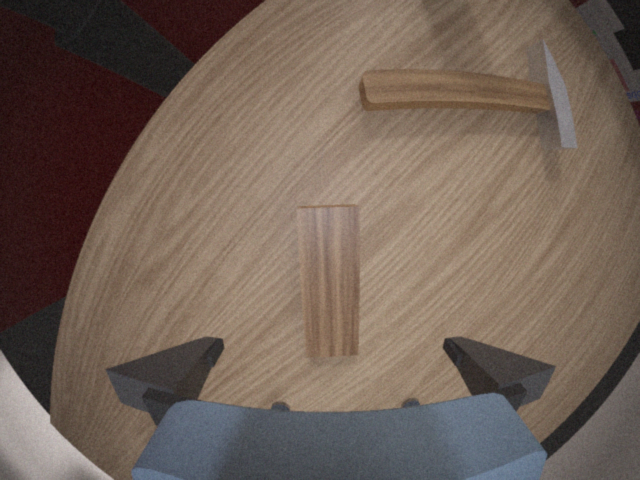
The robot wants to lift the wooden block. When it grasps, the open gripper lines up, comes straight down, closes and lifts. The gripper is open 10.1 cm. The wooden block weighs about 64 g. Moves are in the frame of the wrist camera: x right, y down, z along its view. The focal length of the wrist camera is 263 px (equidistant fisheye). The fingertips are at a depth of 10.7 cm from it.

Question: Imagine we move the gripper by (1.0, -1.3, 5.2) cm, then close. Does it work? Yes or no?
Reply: No

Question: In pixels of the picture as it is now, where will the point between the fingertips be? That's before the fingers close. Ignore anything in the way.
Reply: (346, 296)
